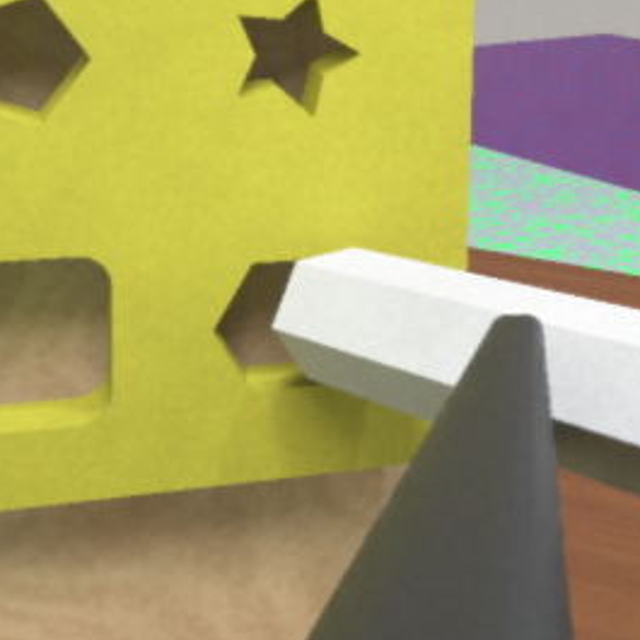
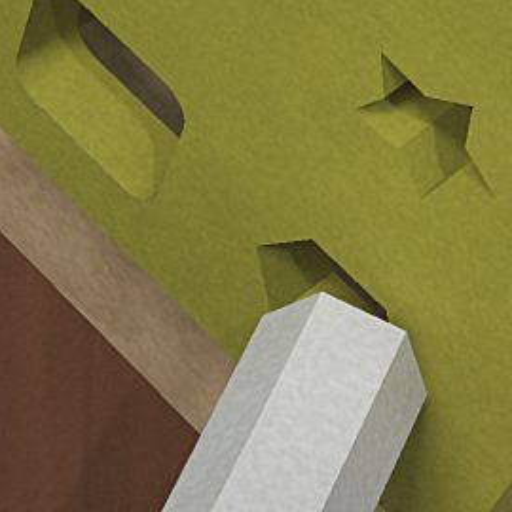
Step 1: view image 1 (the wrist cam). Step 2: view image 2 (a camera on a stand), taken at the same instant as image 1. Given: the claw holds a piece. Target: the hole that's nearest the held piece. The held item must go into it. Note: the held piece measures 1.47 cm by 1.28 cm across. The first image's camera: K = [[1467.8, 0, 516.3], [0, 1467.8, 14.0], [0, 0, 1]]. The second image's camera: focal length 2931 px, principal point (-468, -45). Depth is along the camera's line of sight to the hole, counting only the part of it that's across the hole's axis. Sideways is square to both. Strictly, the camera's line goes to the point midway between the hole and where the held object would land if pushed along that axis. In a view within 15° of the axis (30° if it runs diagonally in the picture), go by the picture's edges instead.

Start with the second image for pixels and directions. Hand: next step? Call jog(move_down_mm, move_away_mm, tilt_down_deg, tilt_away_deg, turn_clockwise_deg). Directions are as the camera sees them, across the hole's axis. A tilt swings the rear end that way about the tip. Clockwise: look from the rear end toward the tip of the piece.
jog(-3.4, 2.8, -19, 11, 4)
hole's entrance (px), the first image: (290, 324)
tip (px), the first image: (330, 312)
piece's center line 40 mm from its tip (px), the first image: (575, 382)
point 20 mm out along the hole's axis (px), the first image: (327, 391)
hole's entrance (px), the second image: (327, 314)
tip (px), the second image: (344, 354)
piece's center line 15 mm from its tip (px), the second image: (280, 485)
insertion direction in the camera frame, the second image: [0.79, -0.50, 0.36]
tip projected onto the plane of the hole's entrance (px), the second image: (367, 336)
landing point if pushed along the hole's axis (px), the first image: (325, 304)
